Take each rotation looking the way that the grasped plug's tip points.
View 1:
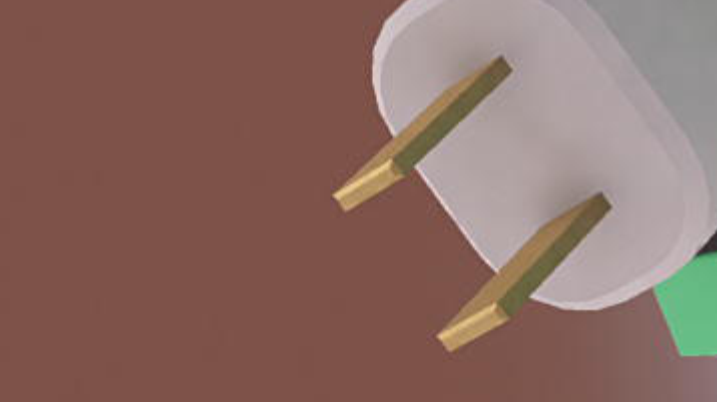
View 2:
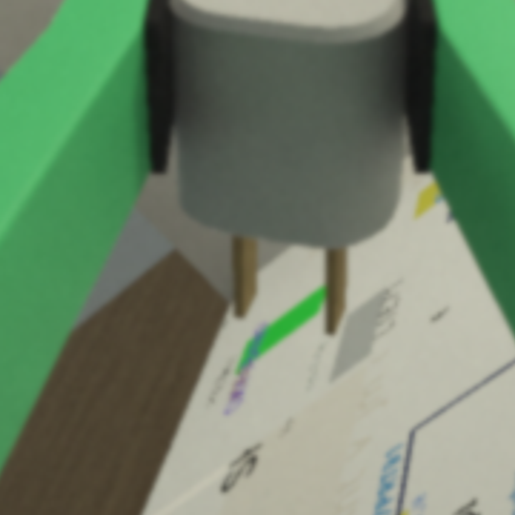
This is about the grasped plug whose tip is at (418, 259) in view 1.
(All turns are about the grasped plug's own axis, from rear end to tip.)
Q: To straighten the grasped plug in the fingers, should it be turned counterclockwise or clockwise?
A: Counterclockwise
